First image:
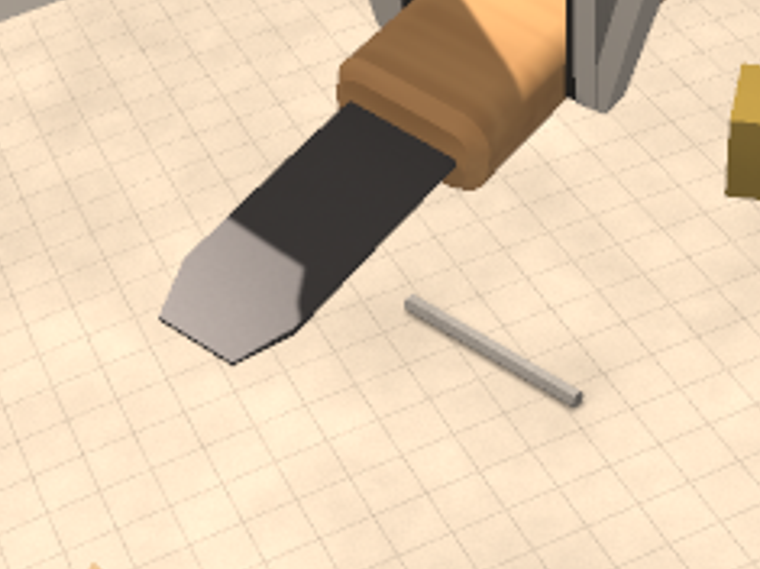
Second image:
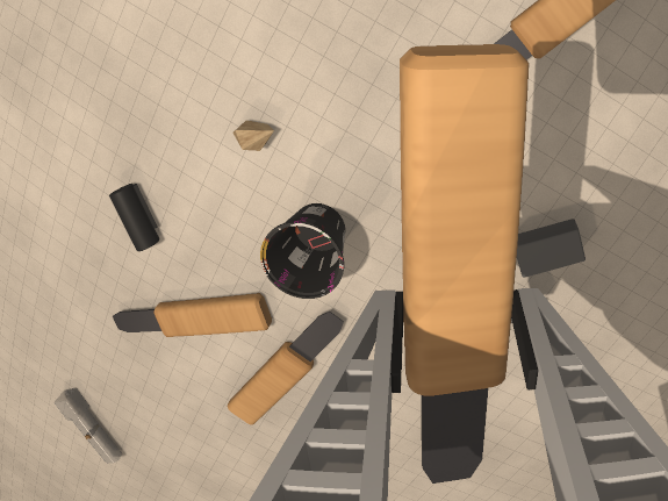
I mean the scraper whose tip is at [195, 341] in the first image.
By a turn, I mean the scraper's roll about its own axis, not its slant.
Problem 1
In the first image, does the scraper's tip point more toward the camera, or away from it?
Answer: Toward

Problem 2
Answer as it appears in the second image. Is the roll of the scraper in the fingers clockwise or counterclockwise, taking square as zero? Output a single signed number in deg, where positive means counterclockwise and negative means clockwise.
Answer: 10
